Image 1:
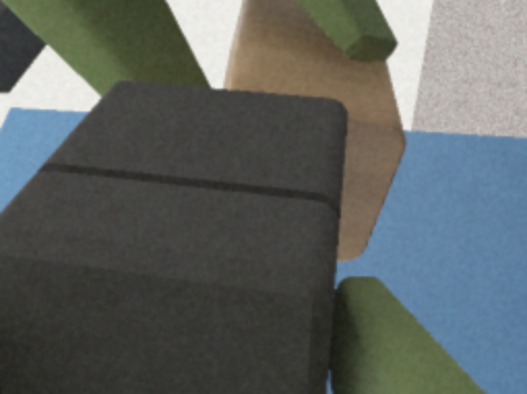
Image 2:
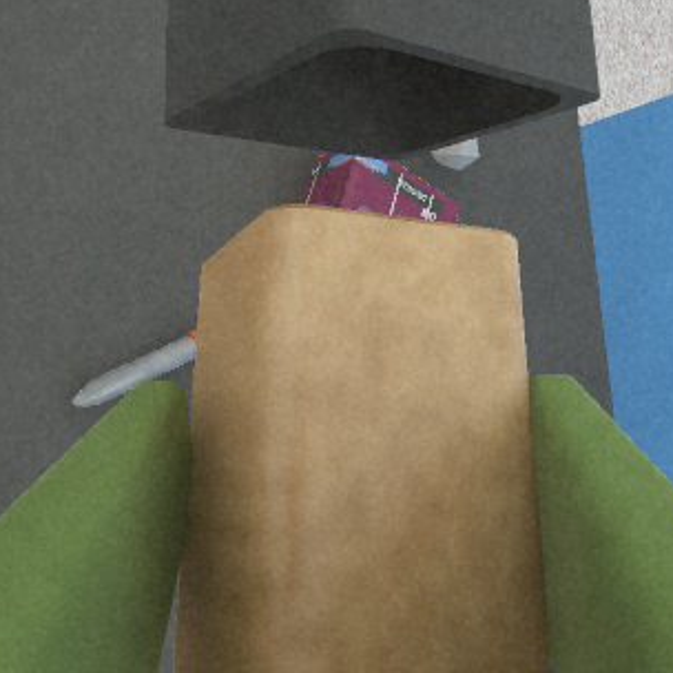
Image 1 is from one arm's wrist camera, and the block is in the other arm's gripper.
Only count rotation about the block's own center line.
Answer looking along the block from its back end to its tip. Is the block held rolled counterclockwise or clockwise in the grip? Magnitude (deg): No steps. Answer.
clockwise, 27 deg
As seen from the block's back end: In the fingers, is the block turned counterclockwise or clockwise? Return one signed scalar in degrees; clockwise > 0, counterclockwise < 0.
+27
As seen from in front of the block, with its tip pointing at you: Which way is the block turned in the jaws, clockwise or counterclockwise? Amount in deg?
counterclockwise, 27 deg
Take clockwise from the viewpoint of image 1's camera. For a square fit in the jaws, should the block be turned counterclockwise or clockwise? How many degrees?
clockwise, 27 deg
